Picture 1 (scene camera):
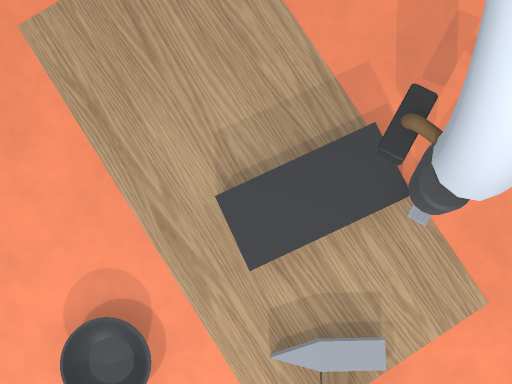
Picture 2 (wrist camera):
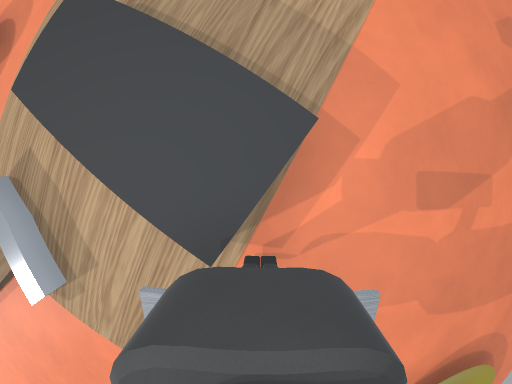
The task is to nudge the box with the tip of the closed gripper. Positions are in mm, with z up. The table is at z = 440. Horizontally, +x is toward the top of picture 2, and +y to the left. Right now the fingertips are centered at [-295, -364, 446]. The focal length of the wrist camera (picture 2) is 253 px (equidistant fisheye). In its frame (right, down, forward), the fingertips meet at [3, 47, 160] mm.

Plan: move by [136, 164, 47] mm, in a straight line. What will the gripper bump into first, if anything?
The box

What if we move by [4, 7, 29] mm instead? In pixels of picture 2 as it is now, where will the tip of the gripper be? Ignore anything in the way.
[247, 276]

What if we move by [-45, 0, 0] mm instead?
[259, 319]

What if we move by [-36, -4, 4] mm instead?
[265, 312]

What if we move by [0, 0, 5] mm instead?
[260, 266]

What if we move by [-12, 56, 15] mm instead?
[172, 285]
